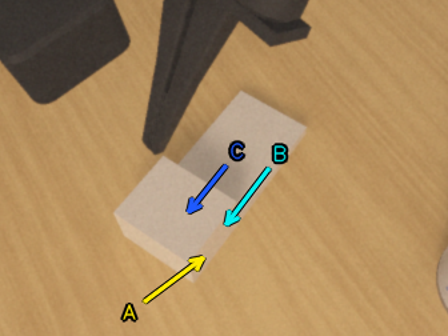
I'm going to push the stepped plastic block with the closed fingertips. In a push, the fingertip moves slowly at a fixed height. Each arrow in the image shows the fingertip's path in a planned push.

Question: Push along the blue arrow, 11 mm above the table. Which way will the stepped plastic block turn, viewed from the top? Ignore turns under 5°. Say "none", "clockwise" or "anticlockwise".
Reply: none
